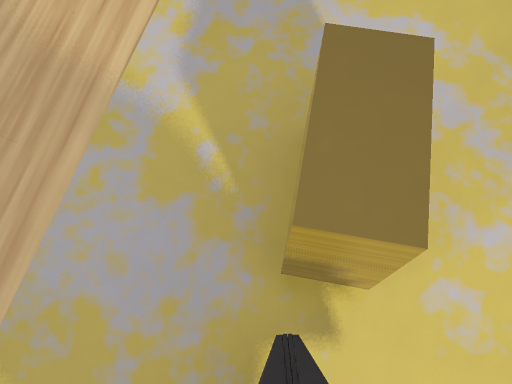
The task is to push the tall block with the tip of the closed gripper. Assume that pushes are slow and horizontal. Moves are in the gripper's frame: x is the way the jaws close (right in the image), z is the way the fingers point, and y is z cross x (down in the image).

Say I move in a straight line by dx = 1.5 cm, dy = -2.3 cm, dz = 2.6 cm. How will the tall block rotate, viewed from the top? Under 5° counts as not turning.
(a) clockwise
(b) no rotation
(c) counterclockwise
b
